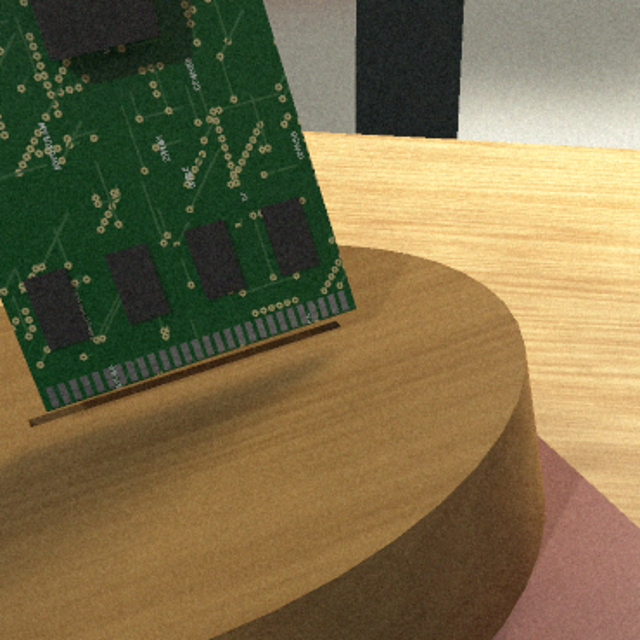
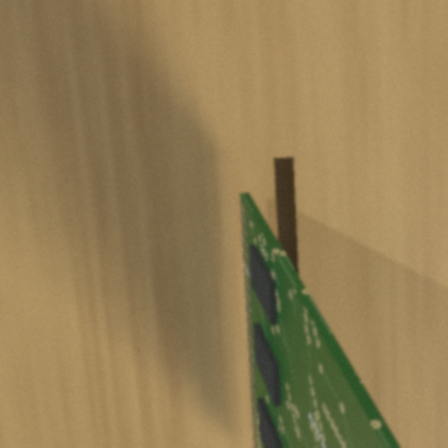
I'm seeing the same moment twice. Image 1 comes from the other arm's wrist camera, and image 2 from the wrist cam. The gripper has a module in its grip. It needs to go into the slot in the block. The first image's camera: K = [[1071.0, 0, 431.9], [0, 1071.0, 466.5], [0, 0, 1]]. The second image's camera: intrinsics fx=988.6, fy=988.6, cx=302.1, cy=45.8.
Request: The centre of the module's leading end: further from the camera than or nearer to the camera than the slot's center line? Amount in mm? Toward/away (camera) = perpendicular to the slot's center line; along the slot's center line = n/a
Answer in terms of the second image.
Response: 4 mm further
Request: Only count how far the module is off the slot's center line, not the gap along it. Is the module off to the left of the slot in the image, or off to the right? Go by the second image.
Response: It's off to the left.
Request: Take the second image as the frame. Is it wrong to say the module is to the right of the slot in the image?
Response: Yes
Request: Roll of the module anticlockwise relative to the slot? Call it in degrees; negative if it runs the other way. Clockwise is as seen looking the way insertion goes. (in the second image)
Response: 0
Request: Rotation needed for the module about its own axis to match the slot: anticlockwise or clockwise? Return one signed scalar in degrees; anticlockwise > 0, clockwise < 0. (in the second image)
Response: 0
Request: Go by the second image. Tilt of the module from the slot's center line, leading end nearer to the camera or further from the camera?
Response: Further
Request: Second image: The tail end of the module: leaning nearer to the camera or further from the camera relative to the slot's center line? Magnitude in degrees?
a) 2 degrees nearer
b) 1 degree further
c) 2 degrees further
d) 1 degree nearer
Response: a
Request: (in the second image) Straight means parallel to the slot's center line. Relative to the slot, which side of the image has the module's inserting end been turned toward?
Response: Left
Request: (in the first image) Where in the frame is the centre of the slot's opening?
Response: (189, 372)
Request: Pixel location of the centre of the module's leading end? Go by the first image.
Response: (206, 358)
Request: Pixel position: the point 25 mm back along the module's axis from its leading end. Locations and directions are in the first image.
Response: (158, 221)
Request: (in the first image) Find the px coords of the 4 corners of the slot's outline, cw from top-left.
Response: (28, 419), (335, 320), (341, 326), (29, 427)
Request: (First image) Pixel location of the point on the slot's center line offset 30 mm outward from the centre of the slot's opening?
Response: (139, 218)
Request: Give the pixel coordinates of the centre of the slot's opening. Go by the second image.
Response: (290, 313)
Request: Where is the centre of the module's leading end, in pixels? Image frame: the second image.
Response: (252, 345)
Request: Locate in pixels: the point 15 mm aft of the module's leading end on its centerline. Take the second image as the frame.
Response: (274, 396)
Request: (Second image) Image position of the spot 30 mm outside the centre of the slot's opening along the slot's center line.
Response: (292, 425)
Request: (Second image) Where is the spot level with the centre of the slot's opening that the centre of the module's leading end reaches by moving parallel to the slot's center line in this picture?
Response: (253, 330)
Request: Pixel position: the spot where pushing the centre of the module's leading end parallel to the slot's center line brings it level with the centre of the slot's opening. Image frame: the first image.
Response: (213, 380)
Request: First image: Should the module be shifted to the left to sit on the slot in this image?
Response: Yes
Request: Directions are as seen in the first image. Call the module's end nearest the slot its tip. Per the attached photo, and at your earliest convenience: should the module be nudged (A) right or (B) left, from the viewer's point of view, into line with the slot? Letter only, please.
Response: B
